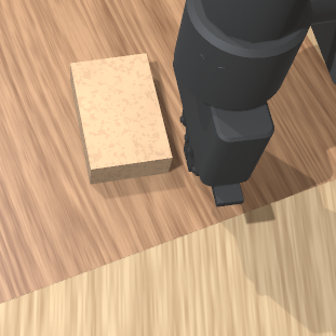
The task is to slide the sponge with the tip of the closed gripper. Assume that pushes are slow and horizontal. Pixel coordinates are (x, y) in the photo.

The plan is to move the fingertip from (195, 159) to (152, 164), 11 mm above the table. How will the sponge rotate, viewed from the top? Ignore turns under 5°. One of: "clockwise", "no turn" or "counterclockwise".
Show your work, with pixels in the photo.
In the photo, it goes mostly left.
The center of mass is at (118, 117).
The push's line passes below the center of mass.
Pushing left, below the center of mass, turns it clockwise.
Answer: clockwise
